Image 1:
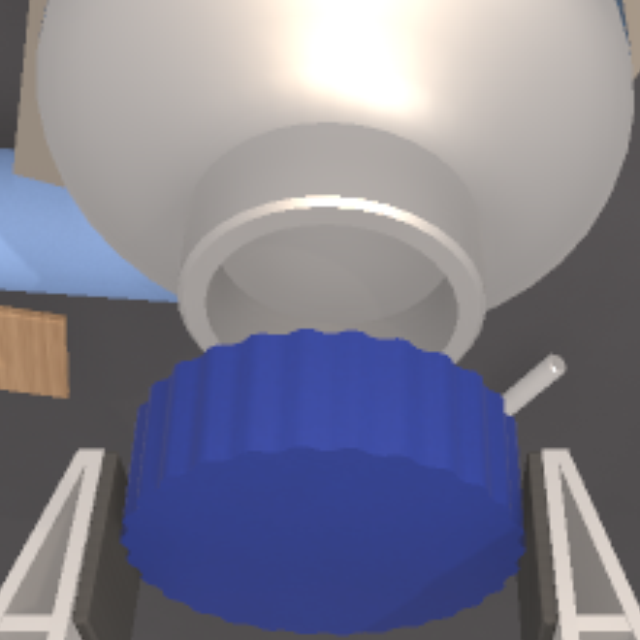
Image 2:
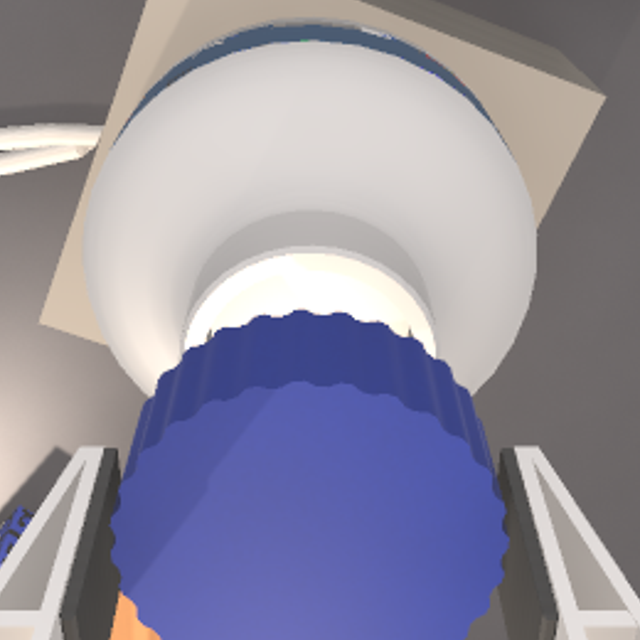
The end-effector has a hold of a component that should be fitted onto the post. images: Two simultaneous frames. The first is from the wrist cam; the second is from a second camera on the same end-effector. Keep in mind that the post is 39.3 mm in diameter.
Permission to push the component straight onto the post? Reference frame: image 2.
Yes. It's lined up and straight, so slide it straight on.
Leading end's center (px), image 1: (328,451)
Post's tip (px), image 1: (332,316)
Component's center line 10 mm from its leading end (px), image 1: (326,524)
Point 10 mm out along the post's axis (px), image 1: (330,379)
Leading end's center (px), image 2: (309,463)
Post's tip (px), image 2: (309,366)
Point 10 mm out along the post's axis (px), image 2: (310,408)
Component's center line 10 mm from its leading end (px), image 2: (309,522)
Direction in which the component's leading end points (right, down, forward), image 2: [0.00, -0.33, 0.94]
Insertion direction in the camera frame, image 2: [0.00, -0.32, 0.95]
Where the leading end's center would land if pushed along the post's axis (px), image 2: (309,367)
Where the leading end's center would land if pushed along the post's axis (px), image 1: (332,315)
